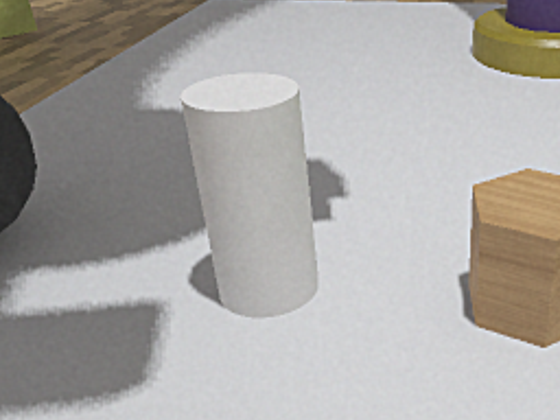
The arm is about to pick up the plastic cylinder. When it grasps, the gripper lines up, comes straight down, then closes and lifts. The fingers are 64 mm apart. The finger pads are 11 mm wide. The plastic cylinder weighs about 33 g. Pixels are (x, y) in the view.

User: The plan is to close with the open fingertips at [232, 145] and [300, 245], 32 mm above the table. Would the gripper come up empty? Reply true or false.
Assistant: false
